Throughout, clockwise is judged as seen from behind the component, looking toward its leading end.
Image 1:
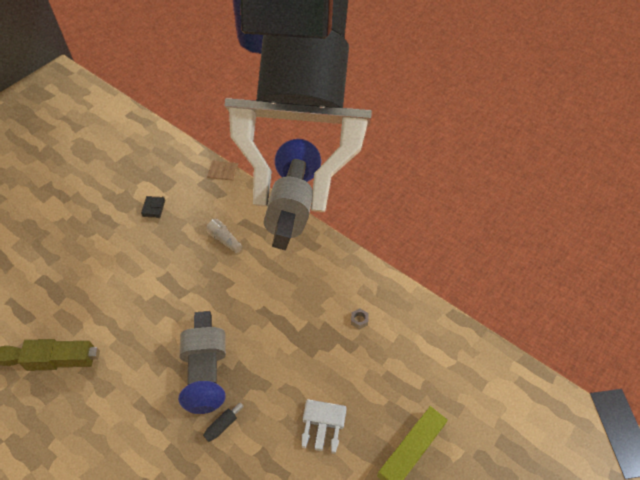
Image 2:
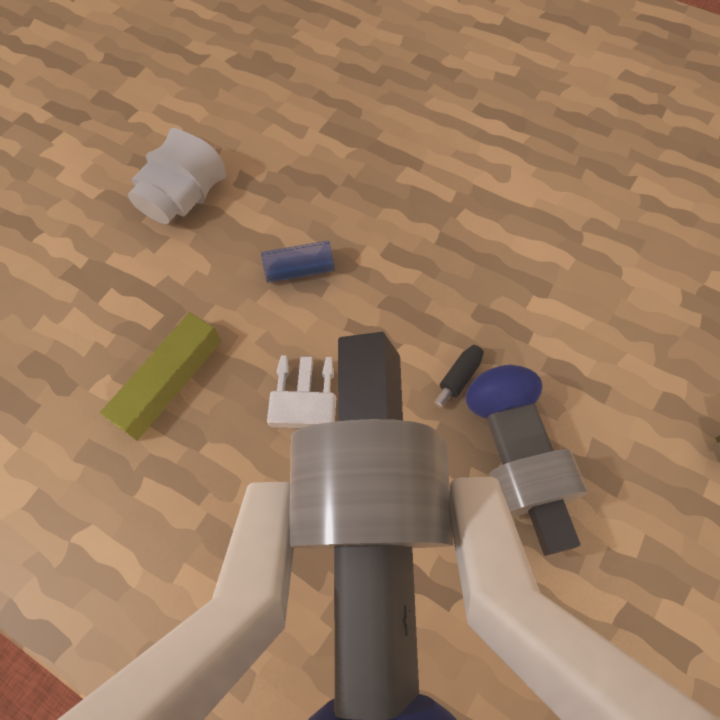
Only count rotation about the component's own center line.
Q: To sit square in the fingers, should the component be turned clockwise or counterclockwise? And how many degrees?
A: 15.2° clockwise
